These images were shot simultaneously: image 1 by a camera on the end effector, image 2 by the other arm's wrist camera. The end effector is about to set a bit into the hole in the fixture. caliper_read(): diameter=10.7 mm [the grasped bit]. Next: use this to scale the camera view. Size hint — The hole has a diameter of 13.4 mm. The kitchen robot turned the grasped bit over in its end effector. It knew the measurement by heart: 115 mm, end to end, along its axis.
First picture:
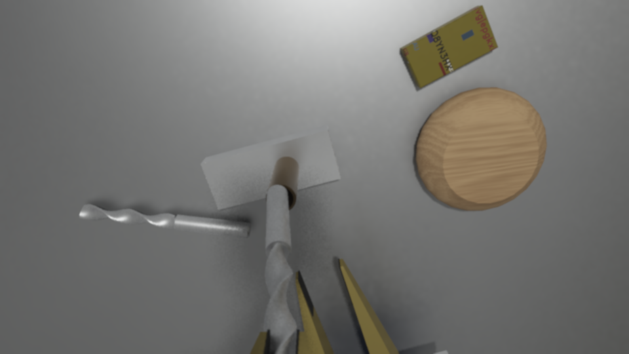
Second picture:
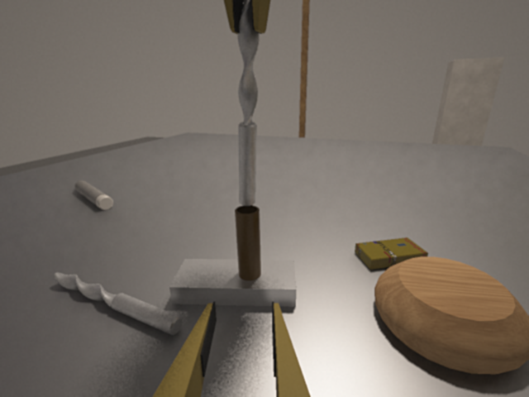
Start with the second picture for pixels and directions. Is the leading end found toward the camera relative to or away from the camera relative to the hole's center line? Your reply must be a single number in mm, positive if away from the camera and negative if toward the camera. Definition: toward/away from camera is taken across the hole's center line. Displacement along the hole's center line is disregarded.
4.7
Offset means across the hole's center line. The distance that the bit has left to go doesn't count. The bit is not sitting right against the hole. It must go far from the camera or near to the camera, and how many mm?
Near to the camera, by 4.7 mm.
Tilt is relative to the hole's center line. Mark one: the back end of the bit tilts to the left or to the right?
right
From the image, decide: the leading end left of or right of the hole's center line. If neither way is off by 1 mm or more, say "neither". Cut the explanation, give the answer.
neither
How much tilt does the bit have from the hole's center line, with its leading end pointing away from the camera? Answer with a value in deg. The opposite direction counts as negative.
7
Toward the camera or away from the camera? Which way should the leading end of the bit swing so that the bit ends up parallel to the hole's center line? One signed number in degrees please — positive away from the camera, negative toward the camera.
-7
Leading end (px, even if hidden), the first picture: (277, 193)
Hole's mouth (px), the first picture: (281, 199)
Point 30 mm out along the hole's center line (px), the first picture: (276, 224)
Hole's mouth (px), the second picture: (247, 209)
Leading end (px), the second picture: (247, 202)
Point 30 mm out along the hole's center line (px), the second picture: (245, 163)
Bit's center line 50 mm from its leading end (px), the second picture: (247, 126)
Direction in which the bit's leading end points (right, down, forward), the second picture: [-0.04, 0.88, 0.48]
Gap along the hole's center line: 2.6 mm
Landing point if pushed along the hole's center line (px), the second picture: (247, 206)
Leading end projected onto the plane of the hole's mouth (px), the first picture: (277, 191)
